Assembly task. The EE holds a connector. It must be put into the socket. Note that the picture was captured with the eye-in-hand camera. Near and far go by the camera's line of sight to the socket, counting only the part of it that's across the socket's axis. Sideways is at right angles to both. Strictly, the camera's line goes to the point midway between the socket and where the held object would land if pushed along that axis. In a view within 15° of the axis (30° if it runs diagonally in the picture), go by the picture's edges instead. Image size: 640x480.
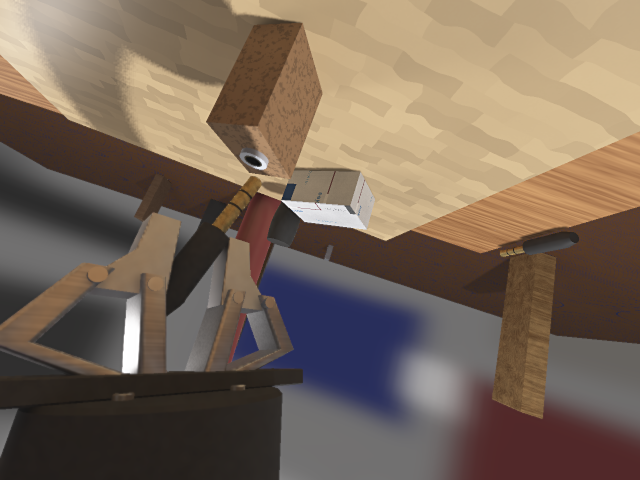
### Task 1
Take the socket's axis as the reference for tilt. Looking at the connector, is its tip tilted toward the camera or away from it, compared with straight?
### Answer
away
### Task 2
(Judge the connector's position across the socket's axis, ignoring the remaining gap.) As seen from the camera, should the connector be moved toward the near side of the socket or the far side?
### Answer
far
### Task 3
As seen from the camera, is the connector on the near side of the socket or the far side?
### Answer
near
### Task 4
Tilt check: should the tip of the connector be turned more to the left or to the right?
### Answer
left
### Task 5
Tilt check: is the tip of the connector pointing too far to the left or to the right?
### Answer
right
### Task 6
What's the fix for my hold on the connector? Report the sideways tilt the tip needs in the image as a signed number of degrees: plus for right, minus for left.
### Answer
-14°
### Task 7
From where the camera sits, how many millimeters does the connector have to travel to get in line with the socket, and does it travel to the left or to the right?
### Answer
4.7 mm, to the left
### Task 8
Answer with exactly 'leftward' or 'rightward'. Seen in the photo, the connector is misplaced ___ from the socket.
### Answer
rightward
